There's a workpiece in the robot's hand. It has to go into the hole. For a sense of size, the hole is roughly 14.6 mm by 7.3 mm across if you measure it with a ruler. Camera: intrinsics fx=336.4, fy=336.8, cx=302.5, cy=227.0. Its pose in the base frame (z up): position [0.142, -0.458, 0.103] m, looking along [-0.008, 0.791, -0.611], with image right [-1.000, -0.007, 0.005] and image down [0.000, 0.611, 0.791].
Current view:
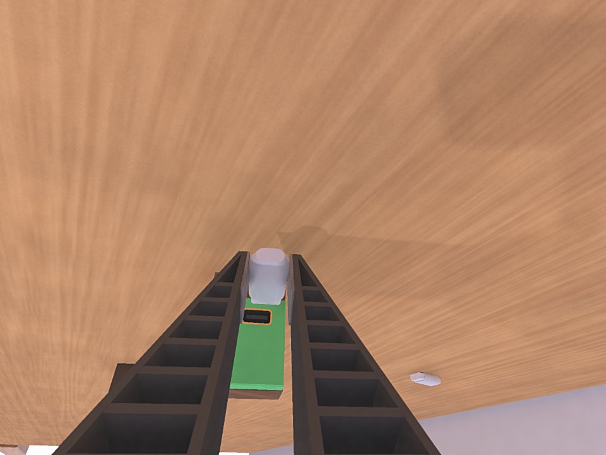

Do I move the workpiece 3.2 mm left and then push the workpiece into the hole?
Yes. It's already straight, so go ahead.

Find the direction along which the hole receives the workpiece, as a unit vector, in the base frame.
[0.16, 0.99, 0.00]

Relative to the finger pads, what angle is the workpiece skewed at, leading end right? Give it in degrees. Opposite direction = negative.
-1

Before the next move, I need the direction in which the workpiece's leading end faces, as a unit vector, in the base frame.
[0.12, 0.99, -0.02]
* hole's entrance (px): (256, 316)
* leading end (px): (266, 297)
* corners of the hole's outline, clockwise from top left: (244, 309), (270, 310), (270, 323), (242, 322)
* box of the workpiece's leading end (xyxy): [251, 290, 280, 305]
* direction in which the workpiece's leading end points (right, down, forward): [-0.13, 0.59, 0.80]
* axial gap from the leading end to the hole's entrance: 24.1 mm
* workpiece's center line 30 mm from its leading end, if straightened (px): (271, 266)
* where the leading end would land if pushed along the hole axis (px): (262, 317)
